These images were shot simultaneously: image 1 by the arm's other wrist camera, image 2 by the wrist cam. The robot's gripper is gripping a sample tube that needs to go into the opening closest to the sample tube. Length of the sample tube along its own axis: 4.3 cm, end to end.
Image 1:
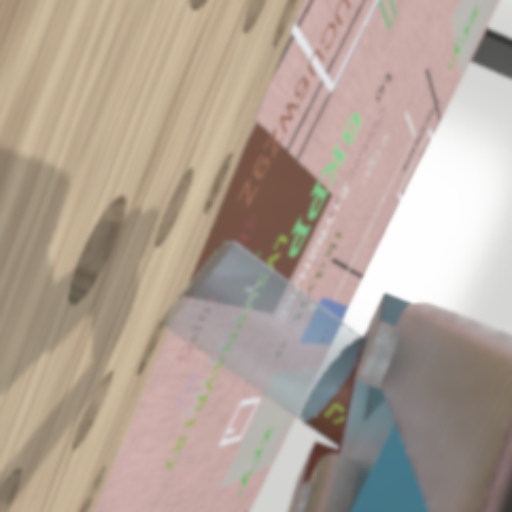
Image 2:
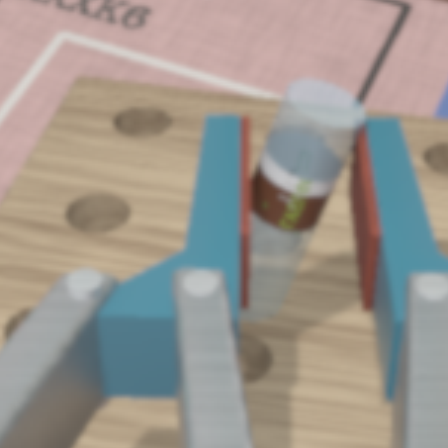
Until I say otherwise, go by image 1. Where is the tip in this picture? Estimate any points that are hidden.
[194, 278]
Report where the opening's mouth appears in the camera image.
[98, 249]
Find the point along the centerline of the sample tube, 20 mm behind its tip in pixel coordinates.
[322, 371]
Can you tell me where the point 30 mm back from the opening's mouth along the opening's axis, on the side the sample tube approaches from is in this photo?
[341, 343]
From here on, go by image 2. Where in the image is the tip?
[243, 297]
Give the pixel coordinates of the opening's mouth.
[234, 358]
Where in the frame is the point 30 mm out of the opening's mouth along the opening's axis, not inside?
[237, 228]
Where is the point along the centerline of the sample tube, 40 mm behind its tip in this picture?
[319, 119]
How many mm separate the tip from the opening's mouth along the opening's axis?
11 mm
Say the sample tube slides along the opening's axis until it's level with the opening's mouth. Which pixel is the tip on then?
[242, 340]
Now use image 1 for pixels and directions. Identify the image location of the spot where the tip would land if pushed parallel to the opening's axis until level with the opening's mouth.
[110, 246]
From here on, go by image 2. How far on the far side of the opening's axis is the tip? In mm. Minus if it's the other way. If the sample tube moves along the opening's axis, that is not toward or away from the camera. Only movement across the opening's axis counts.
5
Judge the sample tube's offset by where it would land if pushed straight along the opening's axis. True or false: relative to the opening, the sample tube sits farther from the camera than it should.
True
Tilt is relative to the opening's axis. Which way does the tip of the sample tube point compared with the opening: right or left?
Left
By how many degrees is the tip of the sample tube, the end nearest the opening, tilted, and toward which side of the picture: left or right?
16° to the left
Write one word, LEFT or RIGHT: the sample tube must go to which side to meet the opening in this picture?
LEFT
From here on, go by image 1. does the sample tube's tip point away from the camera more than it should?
no
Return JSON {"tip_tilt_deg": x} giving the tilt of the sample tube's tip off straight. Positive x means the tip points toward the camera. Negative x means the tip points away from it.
{"tip_tilt_deg": 7}
